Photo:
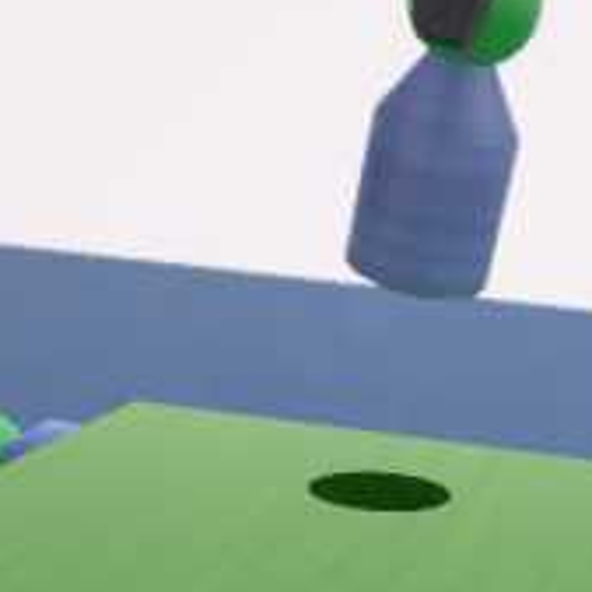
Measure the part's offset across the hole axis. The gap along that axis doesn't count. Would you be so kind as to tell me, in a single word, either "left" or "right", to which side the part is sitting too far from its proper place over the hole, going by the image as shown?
right
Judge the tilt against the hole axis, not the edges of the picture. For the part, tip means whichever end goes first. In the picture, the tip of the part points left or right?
left
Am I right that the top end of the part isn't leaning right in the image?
No
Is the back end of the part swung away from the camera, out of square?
No
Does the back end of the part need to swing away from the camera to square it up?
Yes
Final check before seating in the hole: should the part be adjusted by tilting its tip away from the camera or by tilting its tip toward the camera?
It should be adjusted by tilting its tip 9° toward the camera.
